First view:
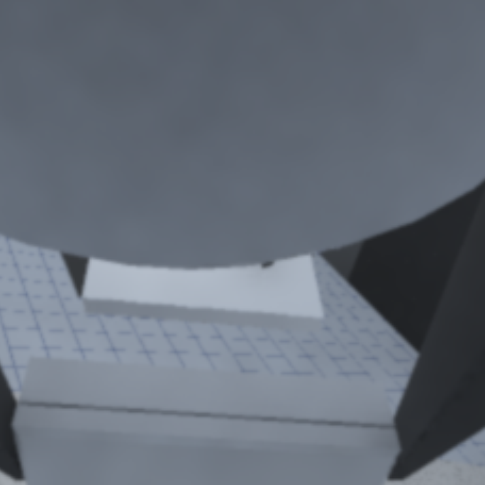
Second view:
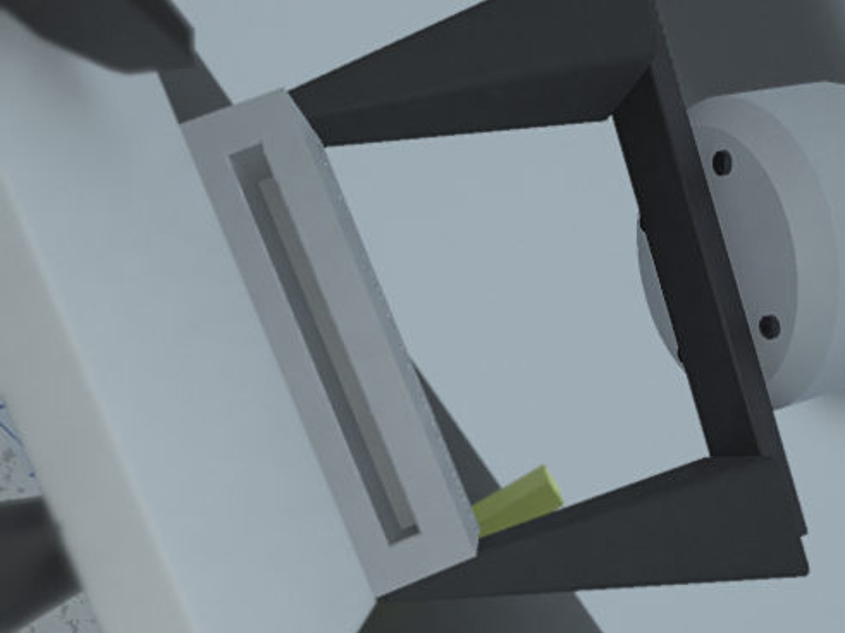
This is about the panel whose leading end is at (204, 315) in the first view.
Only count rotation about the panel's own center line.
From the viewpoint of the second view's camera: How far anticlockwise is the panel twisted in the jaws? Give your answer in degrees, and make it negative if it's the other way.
+22

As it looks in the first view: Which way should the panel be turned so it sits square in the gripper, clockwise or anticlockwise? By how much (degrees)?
22 deg anticlockwise

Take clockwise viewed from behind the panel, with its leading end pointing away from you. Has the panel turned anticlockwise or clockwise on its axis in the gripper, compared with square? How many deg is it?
22 deg anticlockwise
